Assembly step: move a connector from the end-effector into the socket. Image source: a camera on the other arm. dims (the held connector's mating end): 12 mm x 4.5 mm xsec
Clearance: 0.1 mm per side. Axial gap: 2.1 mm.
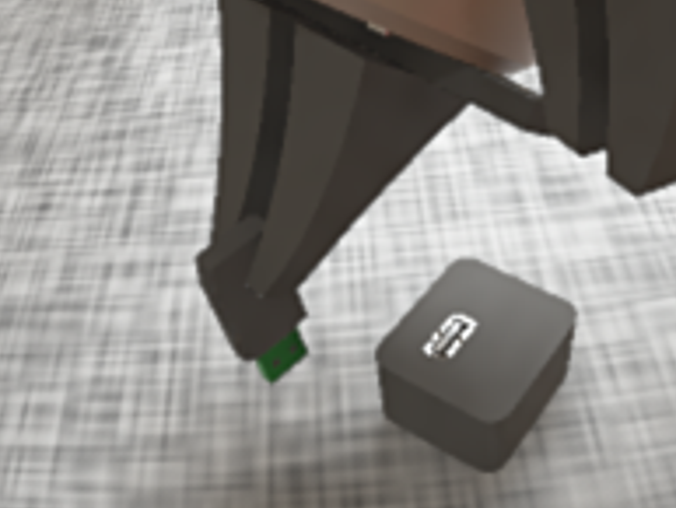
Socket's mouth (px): [450, 336]
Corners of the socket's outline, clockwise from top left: [455, 315], [472, 324], [444, 358], [427, 349]
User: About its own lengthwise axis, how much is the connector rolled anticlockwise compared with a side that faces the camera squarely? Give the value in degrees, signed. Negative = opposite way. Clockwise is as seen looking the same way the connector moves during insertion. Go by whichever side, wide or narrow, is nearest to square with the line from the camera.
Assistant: 20
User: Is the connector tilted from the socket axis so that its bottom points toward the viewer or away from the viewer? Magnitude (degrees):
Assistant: 2° toward
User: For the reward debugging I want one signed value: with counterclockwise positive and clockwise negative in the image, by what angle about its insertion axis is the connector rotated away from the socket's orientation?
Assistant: -9°
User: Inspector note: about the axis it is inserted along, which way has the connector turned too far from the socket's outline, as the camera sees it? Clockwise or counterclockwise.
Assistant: clockwise
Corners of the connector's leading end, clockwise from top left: [260, 376], [298, 344], [310, 354], [272, 386]
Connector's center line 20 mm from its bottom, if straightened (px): [271, 311]
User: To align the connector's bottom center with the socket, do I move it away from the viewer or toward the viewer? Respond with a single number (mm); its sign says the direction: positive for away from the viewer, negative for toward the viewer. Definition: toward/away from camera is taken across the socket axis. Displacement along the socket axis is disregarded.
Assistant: 3.6
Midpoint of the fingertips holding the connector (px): [248, 276]
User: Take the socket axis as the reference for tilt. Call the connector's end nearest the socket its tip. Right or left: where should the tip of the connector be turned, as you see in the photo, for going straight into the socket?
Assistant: left
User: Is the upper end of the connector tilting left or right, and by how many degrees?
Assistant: Left, 7 degrees
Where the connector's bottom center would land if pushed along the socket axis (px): [287, 370]
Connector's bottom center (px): [285, 365]
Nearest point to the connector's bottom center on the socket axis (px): [450, 331]
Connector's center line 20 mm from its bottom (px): [260, 310]
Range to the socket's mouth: 20.2 cm
